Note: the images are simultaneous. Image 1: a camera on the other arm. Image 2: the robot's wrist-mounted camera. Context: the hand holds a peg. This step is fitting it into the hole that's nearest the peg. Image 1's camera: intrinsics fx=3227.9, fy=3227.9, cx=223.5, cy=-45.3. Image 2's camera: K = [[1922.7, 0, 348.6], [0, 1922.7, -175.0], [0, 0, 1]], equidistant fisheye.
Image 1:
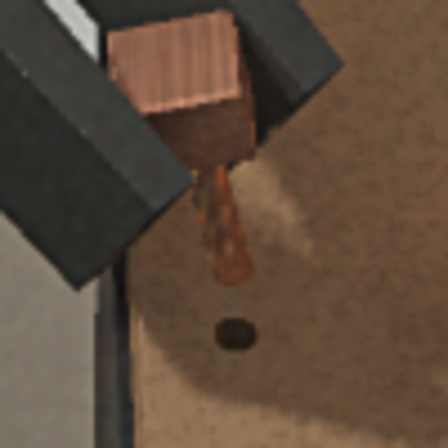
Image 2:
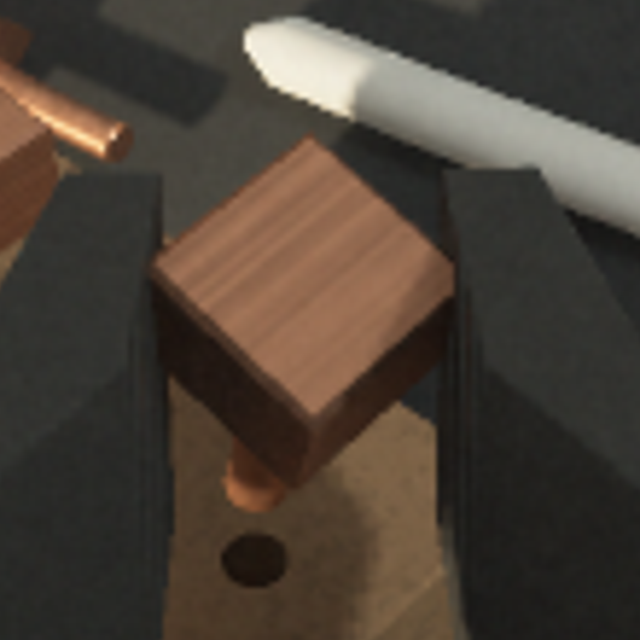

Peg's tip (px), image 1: [235, 274]
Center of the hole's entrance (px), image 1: [235, 334]
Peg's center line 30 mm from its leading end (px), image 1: [172, 62]
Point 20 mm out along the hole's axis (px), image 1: [248, 210]
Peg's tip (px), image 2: [257, 484]
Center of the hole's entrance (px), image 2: [255, 560]
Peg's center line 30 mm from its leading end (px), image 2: [311, 274]
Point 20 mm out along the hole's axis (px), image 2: [246, 381]
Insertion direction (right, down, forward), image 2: [-0.01, 0.82, 0.57]
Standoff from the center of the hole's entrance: 9.9 mm
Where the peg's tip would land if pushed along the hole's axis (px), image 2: [261, 566]
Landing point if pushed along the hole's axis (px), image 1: [229, 334]

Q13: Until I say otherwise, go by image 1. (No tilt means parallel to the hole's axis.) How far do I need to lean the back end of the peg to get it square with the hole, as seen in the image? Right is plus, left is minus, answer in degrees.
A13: 16°

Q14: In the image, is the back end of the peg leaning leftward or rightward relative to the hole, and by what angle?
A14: Leftward, 16°

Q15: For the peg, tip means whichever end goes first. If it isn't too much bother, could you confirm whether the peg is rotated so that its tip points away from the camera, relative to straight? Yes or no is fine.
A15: No

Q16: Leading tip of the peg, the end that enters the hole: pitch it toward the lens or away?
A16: Away

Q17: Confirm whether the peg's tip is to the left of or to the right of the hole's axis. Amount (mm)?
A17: Left, 0.7 mm

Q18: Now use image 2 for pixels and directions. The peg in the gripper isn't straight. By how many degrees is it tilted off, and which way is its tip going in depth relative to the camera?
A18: 15°, tip away from the camera

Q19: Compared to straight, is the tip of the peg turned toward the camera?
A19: No
